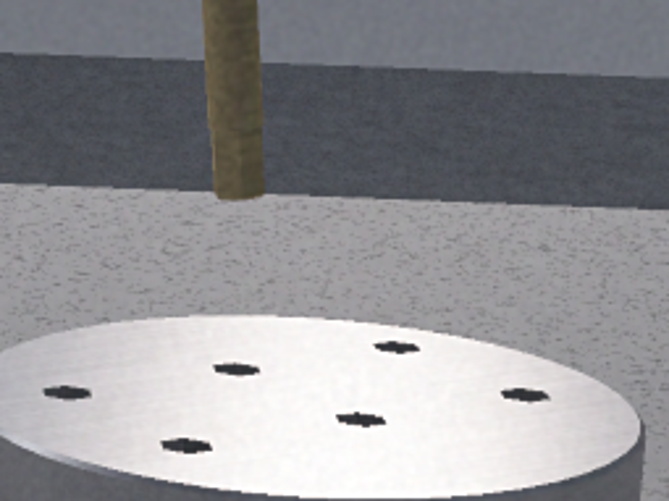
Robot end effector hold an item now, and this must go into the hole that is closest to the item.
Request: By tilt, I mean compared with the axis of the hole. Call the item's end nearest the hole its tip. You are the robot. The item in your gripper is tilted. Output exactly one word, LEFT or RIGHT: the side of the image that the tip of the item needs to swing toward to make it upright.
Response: LEFT
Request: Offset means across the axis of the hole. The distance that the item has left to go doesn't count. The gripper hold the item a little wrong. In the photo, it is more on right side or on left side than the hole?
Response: Right side
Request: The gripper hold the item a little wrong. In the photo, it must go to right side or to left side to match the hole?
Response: Left side
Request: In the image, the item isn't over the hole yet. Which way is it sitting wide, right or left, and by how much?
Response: Right, 5 mm
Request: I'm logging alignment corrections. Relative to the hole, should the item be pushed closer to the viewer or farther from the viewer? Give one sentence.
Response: It should be pushed farther from the viewer.
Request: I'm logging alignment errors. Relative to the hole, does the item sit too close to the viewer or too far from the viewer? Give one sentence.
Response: It sits too close to the viewer.
